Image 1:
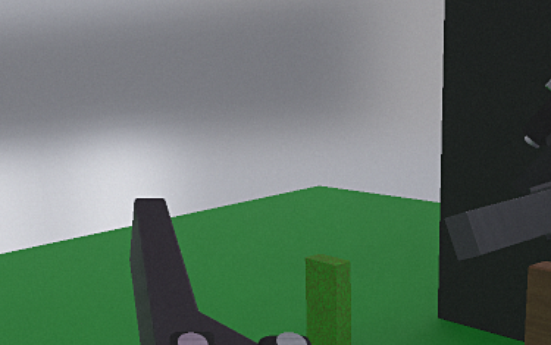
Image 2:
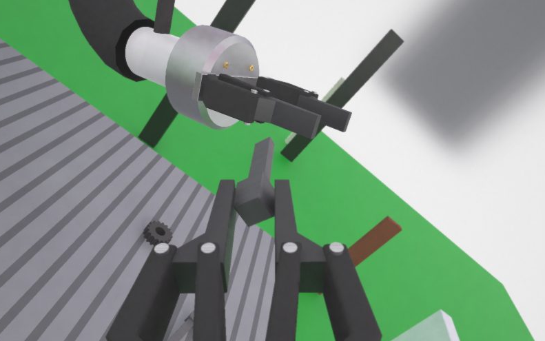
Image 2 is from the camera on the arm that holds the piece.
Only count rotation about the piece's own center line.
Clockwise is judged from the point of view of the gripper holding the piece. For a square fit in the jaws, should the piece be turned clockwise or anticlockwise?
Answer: Clockwise
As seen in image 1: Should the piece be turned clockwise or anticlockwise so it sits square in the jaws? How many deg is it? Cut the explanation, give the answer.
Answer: Anticlockwise, 29.1°
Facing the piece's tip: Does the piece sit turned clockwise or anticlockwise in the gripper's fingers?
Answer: Clockwise
